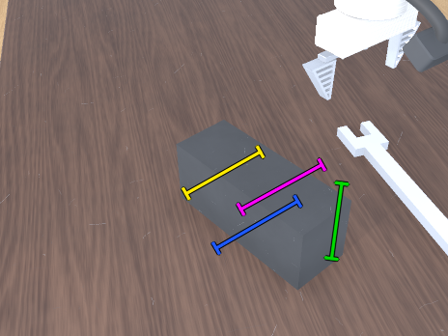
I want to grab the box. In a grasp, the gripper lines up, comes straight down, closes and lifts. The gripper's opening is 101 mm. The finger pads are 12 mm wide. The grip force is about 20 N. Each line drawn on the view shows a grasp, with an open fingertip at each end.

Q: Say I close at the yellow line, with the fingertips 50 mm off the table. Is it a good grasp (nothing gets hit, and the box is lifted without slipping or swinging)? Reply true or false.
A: true
